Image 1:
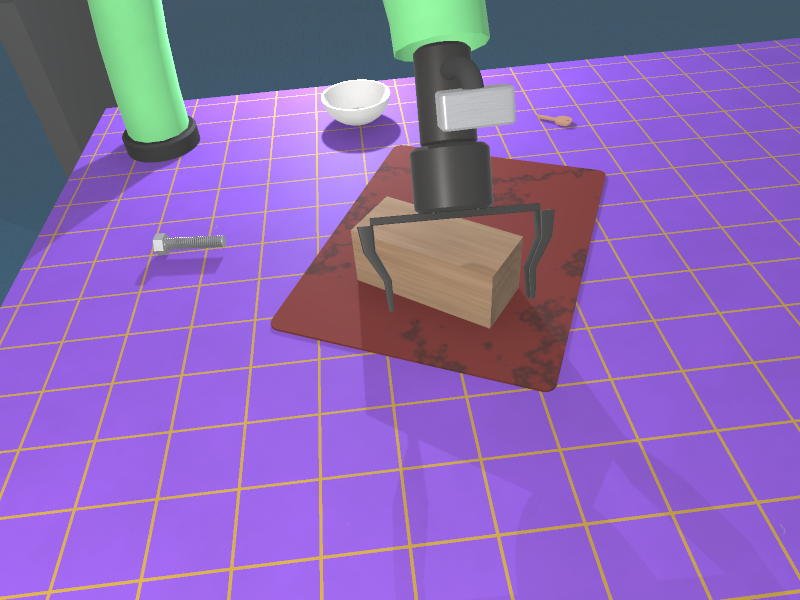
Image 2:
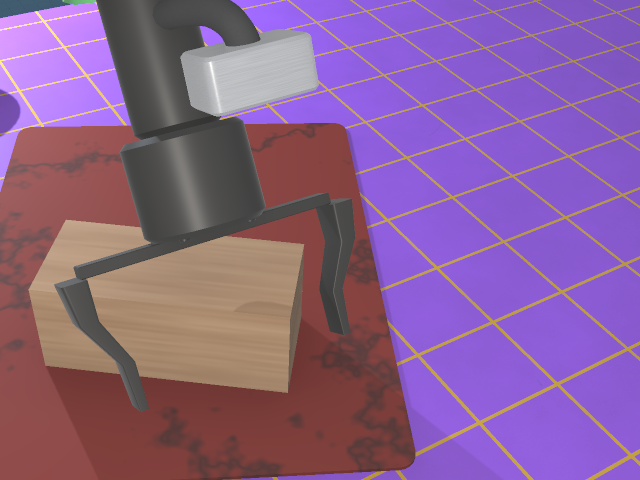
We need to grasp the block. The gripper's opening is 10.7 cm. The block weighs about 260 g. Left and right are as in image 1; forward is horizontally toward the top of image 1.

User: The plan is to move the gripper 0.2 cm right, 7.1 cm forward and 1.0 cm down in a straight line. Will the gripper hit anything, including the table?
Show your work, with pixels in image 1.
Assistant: Path of the gripper's tip: (461, 303) to (458, 257)
Height above the table: 3.0 cm to 1.9 cm
After 2.4 cm, a finger hits the block at (520, 251).
Answer: Yes
